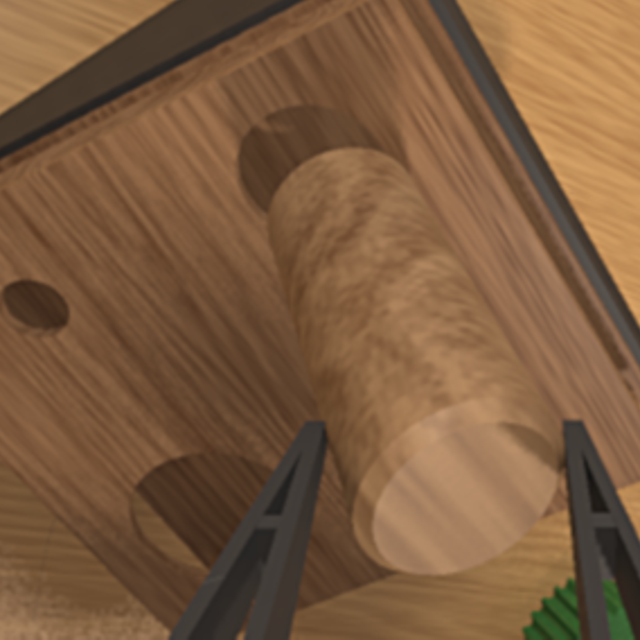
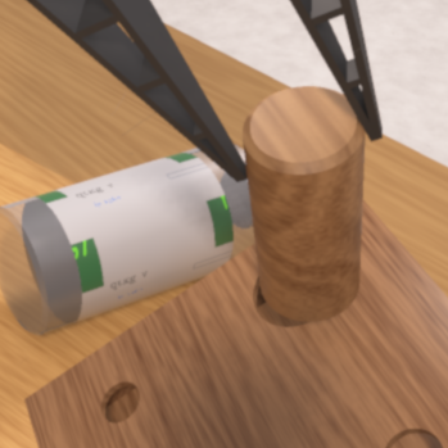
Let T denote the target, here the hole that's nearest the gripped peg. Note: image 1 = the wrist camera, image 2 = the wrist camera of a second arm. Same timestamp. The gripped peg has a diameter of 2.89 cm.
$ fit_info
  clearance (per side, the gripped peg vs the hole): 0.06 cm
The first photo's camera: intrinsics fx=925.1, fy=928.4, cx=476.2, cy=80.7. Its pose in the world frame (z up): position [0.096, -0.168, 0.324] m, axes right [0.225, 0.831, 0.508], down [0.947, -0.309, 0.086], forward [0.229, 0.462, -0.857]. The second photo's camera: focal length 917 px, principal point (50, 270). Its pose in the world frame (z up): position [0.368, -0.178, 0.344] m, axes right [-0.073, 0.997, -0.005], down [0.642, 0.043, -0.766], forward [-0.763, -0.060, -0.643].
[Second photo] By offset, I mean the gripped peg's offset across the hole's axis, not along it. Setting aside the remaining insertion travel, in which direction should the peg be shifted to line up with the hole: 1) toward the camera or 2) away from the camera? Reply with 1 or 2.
2
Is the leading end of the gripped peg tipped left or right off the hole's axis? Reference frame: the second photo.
left
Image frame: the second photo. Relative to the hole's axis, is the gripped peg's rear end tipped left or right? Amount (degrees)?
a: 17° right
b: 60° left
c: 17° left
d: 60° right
a
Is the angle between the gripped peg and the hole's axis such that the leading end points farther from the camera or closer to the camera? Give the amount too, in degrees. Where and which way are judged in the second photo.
11° farther
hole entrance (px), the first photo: (312, 174)
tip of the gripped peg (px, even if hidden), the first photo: (341, 210)
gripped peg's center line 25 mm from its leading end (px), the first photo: (375, 287)
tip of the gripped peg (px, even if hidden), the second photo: (309, 284)
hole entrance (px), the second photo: (297, 285)
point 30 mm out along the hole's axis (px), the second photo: (257, 231)
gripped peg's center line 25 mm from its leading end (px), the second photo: (307, 235)
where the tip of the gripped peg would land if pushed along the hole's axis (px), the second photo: (316, 294)
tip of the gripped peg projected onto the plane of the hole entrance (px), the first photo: (345, 195)
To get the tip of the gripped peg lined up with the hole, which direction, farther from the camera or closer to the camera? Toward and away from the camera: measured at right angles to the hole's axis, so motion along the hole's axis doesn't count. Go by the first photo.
closer
